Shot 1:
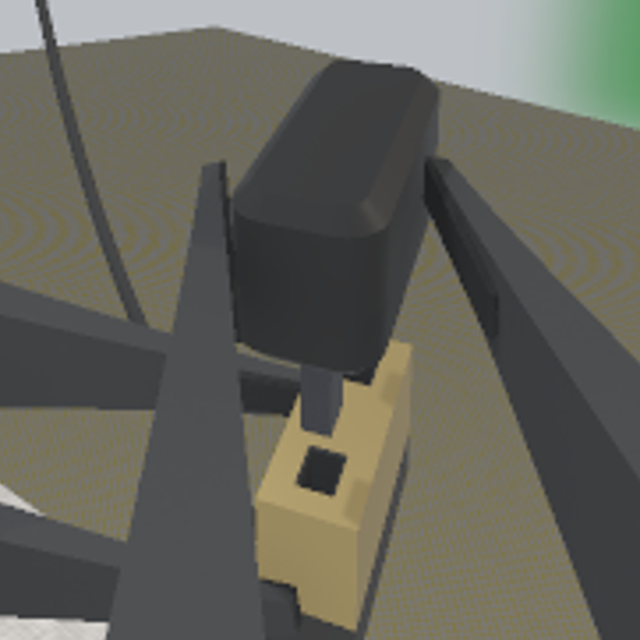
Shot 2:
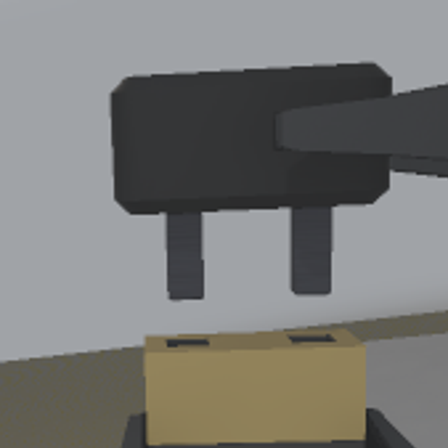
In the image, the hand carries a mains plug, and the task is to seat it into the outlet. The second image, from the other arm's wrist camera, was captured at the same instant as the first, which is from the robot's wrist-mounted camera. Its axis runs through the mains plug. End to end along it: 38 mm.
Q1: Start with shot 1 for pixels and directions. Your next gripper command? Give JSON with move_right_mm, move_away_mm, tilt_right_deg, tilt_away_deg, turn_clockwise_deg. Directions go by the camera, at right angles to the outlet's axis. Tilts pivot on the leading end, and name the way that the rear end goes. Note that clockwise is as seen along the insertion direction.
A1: {"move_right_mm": 0.0, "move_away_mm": -0.1, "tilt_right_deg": 0, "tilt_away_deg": 0, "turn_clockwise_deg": 0}
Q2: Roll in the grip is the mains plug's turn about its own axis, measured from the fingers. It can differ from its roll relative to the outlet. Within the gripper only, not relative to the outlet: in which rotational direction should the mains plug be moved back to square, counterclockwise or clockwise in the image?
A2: Counterclockwise
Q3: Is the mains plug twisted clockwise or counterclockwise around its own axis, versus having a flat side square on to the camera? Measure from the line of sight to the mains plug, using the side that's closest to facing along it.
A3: clockwise
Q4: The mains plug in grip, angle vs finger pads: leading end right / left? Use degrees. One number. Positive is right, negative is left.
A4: 0
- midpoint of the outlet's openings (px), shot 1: (341, 414)
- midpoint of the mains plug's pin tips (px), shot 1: (342, 367)
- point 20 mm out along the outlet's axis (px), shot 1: (342, 295)
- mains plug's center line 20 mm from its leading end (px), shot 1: (343, 243)
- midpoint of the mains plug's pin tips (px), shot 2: (247, 296)
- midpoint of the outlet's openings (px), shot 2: (248, 340)
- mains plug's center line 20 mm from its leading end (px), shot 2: (246, 182)
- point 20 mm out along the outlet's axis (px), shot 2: (247, 229)
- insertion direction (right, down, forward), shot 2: [0.05, 0.98, 0.18]
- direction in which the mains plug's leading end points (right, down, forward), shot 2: [0.05, 0.98, 0.18]
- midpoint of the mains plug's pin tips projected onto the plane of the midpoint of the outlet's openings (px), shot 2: (248, 340)
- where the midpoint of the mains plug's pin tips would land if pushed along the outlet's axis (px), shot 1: (341, 414)
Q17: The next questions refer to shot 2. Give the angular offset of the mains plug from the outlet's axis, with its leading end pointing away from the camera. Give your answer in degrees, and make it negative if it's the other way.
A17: 0
